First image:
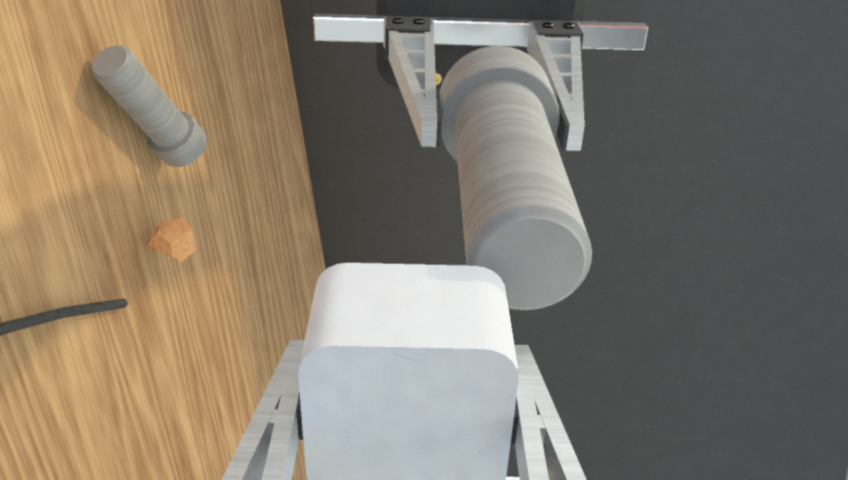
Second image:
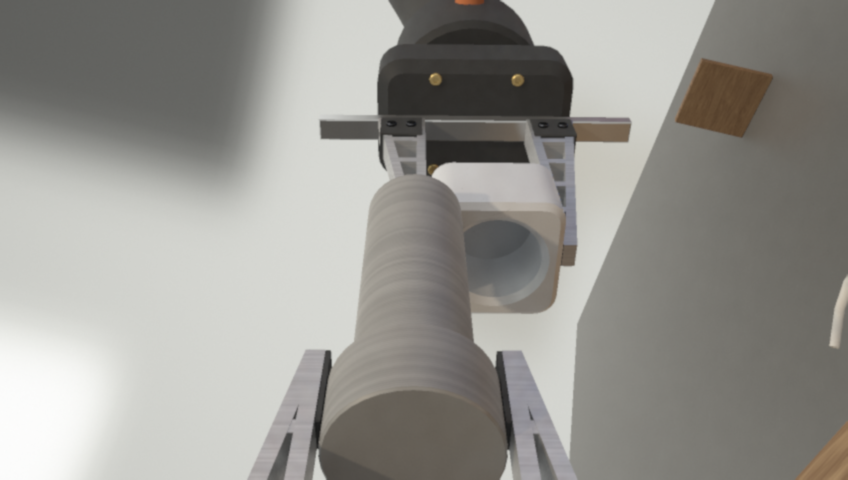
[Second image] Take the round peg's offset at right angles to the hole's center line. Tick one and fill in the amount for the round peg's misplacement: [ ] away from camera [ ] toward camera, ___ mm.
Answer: Toward camera, 21 mm
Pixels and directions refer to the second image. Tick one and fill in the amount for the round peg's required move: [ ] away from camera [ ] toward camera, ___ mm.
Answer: Away from camera, 21 mm
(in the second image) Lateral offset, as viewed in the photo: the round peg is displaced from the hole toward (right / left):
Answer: Left
